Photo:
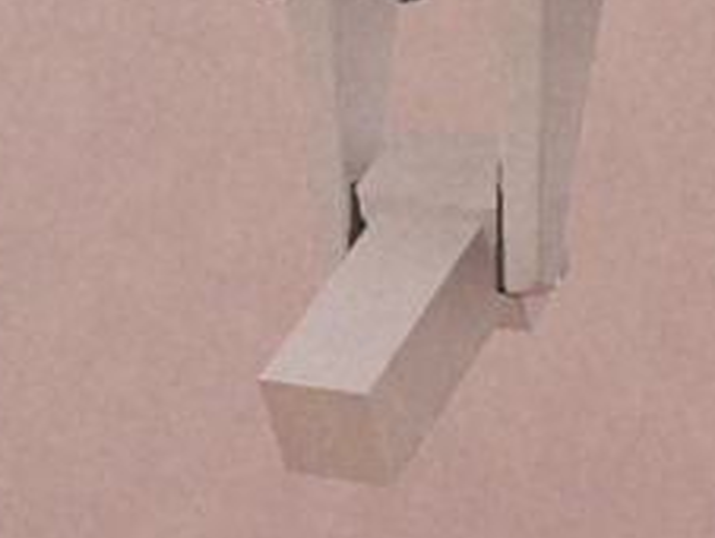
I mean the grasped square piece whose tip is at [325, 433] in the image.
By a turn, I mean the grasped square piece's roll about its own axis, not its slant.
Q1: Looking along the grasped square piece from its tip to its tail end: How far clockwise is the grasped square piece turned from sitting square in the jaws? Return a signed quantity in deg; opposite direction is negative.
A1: 13.2
